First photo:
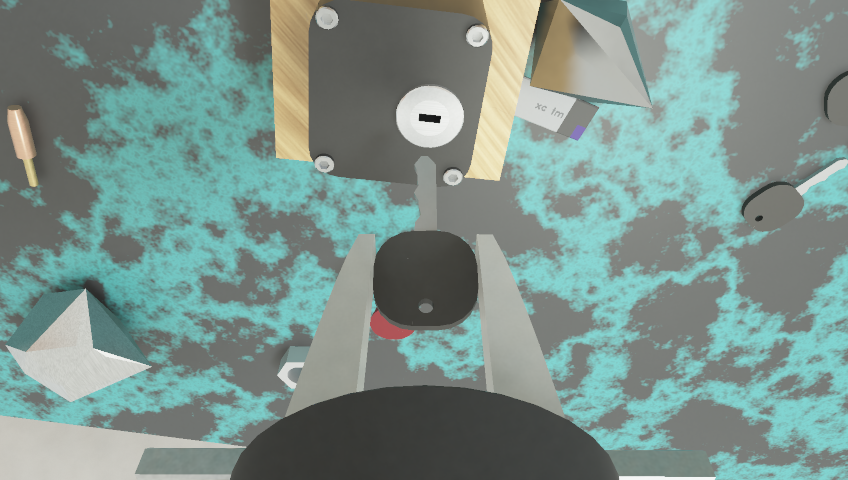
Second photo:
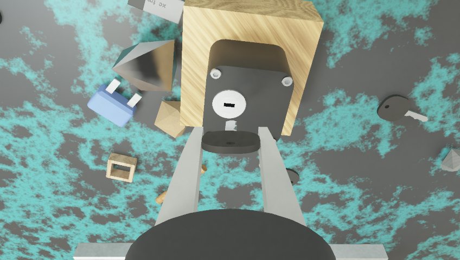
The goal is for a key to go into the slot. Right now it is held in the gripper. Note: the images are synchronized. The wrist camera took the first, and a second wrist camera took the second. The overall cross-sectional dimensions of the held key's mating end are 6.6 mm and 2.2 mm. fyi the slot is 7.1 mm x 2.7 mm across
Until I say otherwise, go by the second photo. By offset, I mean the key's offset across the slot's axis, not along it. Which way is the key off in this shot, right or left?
It's off to the right.

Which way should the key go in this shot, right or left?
It should go left.

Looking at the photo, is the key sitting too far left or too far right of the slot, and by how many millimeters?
Too far right, 1.6 mm

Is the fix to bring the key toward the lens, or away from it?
Away from the lens, 2.2 mm.

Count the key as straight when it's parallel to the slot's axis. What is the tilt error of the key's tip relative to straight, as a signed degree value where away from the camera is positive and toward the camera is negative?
+23.6°

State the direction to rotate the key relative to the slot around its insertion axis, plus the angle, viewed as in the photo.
clockwise, 6.6°
